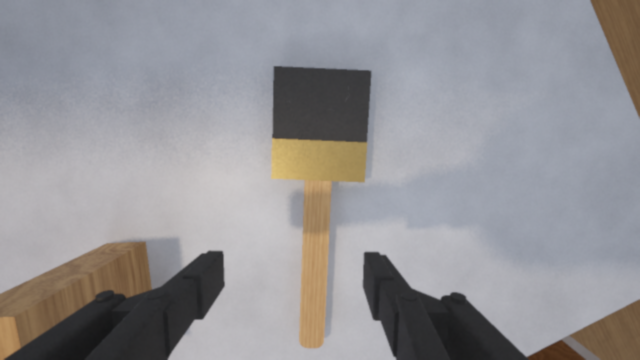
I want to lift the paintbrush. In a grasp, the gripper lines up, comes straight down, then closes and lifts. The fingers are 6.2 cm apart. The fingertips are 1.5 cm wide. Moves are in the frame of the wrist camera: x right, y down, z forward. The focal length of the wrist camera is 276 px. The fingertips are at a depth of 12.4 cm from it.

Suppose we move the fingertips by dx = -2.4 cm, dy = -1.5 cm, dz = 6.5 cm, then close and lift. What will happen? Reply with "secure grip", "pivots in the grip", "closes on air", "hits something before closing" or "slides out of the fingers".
hits something before closing

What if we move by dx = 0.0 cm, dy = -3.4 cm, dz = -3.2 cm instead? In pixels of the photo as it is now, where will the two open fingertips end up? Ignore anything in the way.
(191, 196) and (377, 198)

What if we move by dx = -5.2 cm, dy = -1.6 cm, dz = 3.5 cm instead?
(155, 220) and (263, 221)
